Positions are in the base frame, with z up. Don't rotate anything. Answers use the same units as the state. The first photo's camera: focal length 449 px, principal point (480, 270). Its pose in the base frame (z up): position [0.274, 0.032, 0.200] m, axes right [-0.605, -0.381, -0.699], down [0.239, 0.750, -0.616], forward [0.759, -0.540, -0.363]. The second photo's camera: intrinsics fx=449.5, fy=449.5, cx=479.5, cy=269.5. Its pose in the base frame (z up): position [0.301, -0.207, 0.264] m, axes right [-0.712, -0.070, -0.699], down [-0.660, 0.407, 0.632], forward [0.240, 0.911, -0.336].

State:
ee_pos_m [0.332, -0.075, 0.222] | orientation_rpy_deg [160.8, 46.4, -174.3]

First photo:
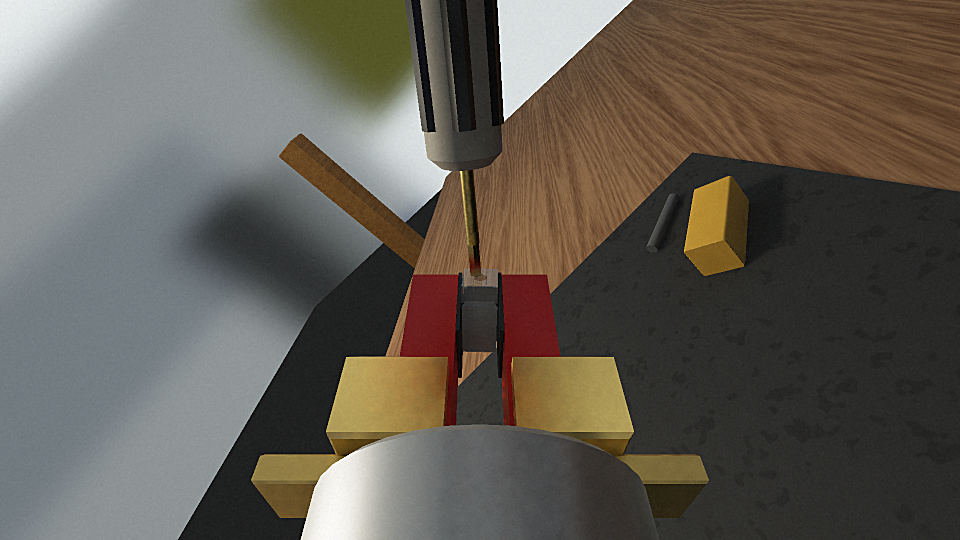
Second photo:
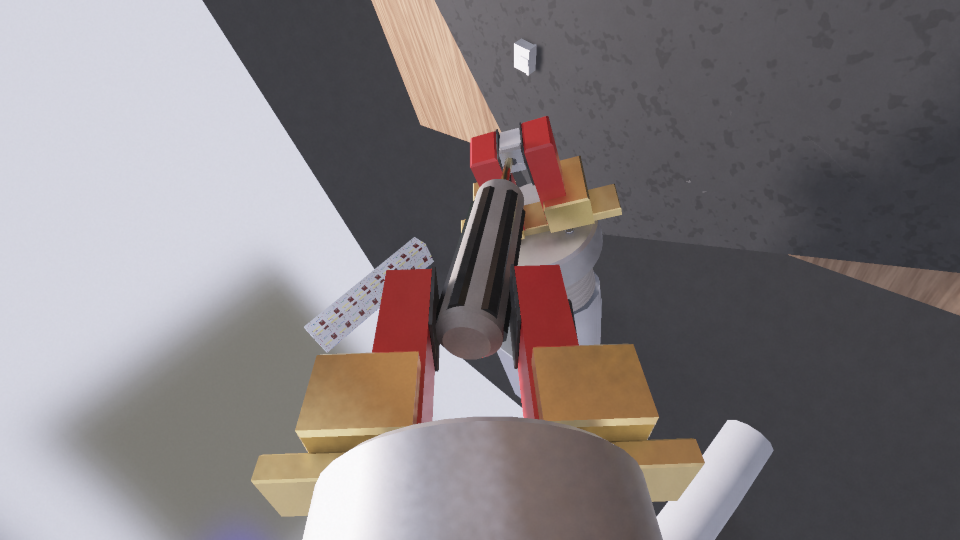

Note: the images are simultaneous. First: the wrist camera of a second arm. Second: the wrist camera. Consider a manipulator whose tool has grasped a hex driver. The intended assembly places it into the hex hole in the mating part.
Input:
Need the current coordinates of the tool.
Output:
[0.332, -0.075, 0.222]
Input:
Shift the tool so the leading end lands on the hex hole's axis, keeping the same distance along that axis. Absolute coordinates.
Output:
[0.331, -0.074, 0.221]
